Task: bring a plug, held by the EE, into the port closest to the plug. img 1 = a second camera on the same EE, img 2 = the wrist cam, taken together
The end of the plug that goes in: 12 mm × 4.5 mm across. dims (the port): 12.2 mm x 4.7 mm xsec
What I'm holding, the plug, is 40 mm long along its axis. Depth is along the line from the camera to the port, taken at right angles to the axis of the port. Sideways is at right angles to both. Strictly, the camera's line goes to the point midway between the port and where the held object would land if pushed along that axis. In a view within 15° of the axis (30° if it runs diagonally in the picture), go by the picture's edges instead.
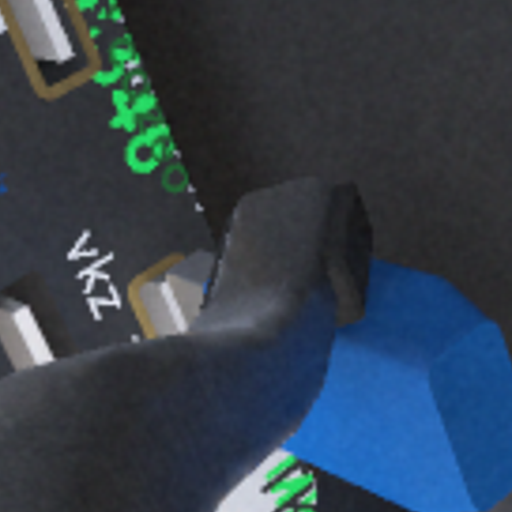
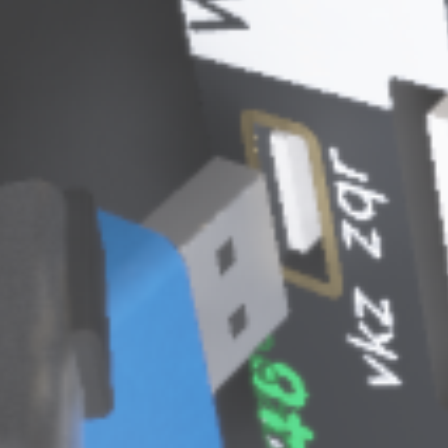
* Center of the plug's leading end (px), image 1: [203, 312]
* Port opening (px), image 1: [179, 329]
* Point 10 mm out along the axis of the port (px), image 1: [236, 351]
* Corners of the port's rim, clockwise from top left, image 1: [136, 288], [176, 263], [220, 367], [183, 393]
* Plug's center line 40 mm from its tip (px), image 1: [481, 416]
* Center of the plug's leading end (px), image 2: [253, 233]
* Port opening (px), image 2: [291, 203]
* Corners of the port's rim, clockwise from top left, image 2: [252, 121], [305, 138], [330, 285], [277, 264]
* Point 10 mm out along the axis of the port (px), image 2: [209, 282]
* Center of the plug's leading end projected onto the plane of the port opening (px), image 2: [274, 213]
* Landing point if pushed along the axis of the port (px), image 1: [188, 306]
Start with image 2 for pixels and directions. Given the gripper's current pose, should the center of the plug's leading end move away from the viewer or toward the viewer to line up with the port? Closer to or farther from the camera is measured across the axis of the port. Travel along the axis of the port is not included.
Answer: Toward
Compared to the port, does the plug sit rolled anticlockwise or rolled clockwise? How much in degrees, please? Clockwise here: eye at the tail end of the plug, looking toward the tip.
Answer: 0.0 degrees
